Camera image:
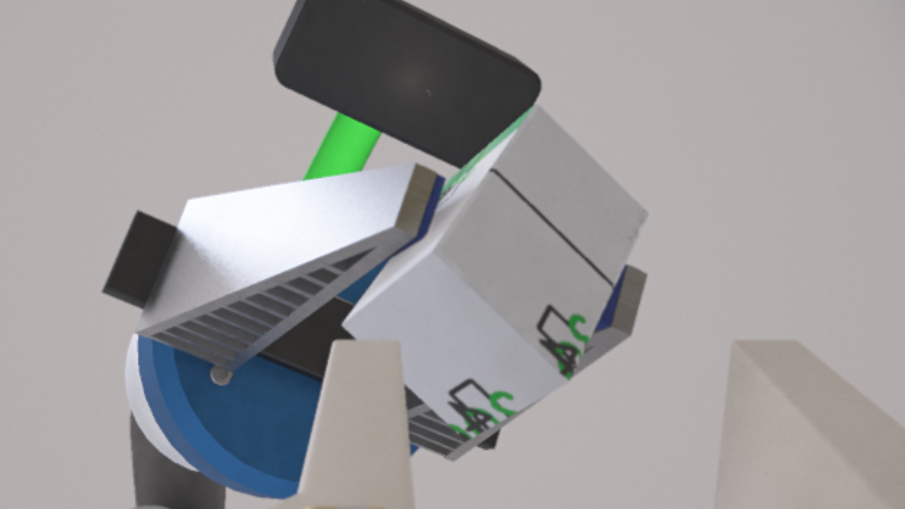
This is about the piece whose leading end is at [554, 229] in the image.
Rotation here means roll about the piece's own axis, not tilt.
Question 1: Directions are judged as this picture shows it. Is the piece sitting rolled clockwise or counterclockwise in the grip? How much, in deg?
20° clockwise
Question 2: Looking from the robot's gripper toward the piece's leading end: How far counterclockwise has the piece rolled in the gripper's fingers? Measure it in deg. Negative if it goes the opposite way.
20
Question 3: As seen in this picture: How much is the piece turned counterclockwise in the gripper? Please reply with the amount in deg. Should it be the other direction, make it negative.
-20
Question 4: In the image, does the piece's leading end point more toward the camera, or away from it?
toward
